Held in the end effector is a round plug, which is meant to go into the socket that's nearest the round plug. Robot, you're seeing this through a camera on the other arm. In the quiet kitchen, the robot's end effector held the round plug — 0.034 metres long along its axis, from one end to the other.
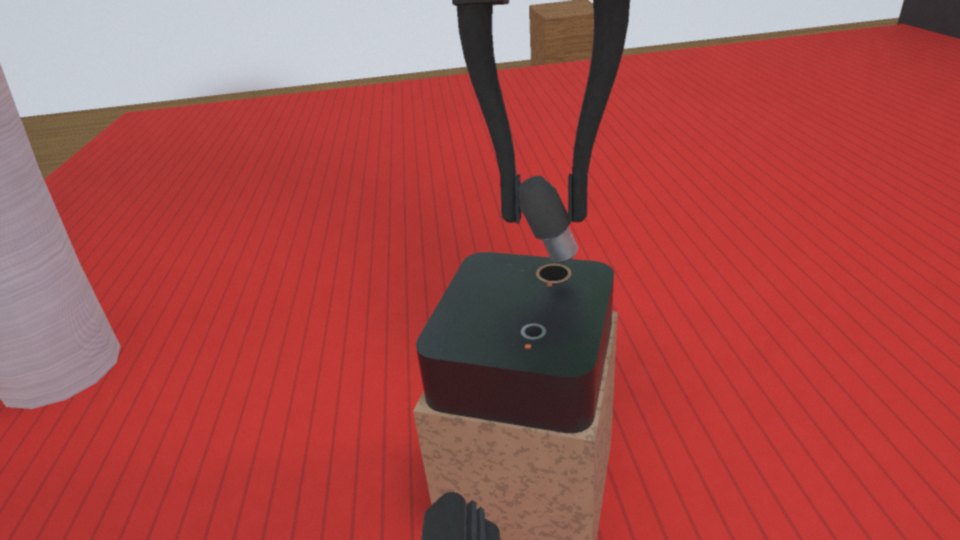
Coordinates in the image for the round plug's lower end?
(566, 256)
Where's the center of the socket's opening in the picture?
(553, 273)
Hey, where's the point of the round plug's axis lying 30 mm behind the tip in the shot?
(535, 192)
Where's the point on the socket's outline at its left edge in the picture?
(539, 273)
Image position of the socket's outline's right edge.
(568, 273)
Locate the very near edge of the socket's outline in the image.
(553, 281)
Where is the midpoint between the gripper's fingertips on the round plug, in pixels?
(544, 220)
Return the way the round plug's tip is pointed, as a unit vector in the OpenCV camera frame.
[0.44, 0.77, 0.46]
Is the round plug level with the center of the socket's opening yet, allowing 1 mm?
No
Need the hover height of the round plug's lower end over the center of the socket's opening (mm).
8 mm
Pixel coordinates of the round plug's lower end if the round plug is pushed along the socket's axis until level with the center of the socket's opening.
(566, 272)
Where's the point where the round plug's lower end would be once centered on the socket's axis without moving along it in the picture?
(553, 257)
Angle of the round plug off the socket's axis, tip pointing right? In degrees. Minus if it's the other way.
+22
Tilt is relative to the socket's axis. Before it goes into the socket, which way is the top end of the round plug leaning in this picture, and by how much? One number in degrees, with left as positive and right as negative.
22°
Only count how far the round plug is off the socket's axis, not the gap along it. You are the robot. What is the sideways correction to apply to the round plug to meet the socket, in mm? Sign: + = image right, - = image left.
-5 mm
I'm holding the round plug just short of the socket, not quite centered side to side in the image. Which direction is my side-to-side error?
Rightward.
